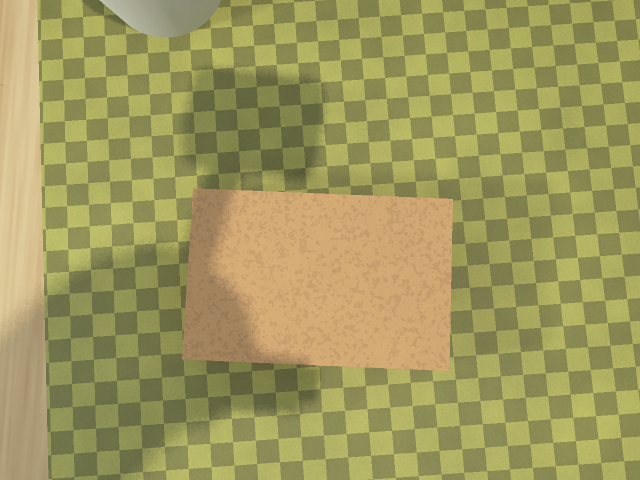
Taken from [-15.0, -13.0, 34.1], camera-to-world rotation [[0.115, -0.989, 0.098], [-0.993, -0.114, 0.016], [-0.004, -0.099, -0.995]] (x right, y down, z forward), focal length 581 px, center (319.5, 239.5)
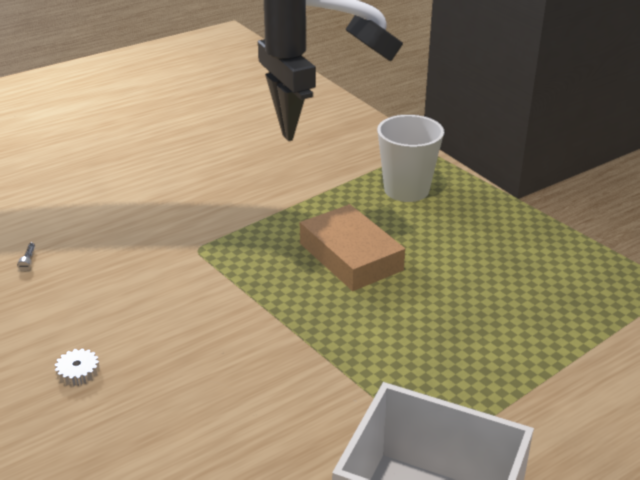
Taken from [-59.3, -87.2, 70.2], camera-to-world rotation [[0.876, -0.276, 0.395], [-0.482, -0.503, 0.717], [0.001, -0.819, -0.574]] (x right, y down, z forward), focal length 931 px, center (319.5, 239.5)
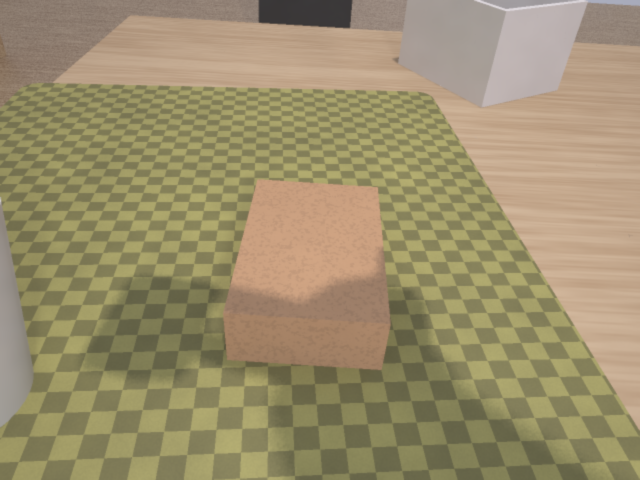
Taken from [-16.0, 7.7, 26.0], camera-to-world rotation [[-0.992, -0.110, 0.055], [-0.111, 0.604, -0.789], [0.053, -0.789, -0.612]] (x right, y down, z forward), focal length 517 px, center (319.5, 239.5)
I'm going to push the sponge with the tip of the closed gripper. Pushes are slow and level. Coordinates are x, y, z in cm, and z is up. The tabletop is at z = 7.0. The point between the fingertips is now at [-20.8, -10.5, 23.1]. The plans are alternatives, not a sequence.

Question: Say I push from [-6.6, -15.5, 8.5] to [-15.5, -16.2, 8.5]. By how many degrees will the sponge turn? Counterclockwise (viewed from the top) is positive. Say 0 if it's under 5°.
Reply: -39

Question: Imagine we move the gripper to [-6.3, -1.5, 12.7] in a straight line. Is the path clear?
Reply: Yes.

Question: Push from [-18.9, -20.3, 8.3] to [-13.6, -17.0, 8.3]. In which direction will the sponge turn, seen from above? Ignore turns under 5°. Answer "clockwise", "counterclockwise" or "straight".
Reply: counterclockwise

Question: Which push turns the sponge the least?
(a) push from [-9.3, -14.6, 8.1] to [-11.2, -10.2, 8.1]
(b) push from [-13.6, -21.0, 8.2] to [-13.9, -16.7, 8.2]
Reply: (b)

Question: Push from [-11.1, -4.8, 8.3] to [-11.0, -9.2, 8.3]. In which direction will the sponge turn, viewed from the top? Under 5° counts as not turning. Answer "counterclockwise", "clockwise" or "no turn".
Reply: clockwise

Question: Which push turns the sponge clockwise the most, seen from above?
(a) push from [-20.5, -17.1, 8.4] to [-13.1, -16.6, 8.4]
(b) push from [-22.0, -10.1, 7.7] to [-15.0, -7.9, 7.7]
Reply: (b)

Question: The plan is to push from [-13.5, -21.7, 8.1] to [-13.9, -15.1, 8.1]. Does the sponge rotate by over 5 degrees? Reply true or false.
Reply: false

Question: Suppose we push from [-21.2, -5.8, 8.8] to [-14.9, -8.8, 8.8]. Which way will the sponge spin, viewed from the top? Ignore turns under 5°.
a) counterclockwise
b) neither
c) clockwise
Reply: c

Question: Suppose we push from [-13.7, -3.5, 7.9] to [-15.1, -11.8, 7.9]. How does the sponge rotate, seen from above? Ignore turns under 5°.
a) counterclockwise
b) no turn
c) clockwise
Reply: a

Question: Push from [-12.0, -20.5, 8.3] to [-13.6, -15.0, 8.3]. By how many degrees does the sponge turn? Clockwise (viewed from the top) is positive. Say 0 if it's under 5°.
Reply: 0
